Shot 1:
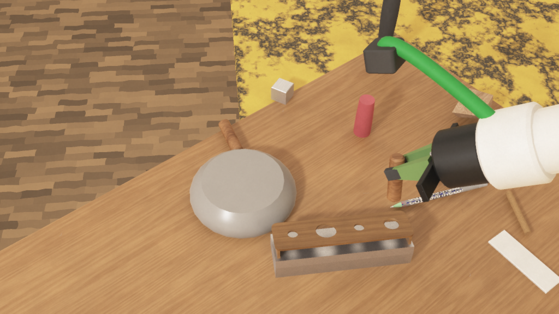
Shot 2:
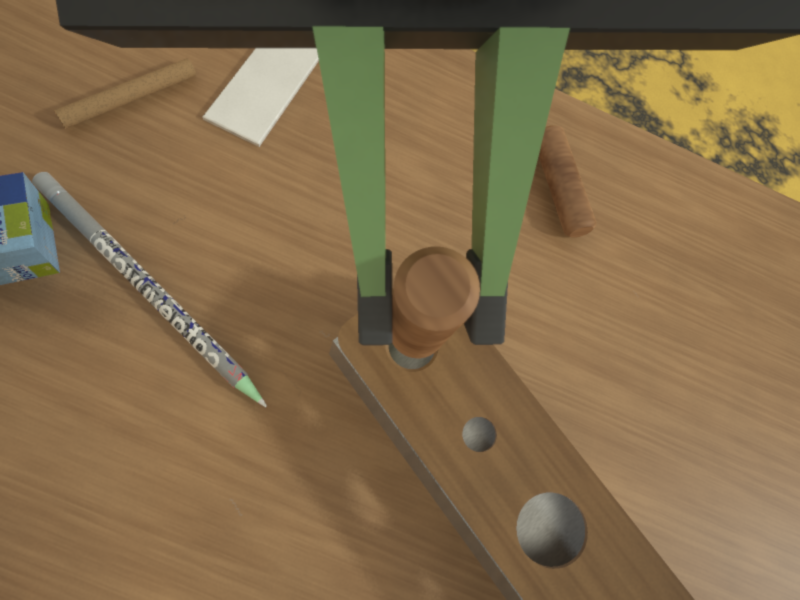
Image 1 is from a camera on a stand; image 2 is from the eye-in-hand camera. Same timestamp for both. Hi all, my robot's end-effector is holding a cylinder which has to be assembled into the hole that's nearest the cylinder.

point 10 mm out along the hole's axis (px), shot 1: [392, 216]
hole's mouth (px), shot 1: [391, 223]
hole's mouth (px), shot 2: [412, 345]
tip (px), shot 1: [393, 198]
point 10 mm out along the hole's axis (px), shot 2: [413, 340]
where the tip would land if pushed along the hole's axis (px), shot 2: [412, 348]
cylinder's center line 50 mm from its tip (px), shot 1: [397, 160]
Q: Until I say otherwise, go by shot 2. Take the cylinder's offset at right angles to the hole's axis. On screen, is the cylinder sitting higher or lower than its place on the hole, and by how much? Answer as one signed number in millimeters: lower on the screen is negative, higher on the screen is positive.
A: -1 mm
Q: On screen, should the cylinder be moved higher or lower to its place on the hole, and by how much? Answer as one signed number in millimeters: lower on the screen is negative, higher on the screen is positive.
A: +1 mm
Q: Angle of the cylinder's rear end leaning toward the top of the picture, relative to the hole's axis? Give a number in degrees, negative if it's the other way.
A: -1
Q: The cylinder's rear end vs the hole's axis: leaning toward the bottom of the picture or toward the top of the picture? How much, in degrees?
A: down, 1°
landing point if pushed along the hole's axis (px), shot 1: [390, 223]
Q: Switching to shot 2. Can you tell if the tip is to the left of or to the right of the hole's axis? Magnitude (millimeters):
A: 0 mm
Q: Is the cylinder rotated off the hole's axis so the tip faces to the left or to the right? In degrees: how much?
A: left, 1°
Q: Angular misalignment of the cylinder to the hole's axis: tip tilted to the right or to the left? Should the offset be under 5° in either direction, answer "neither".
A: neither
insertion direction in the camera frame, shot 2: [-0.01, 0.22, 0.98]
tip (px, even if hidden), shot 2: [416, 331]
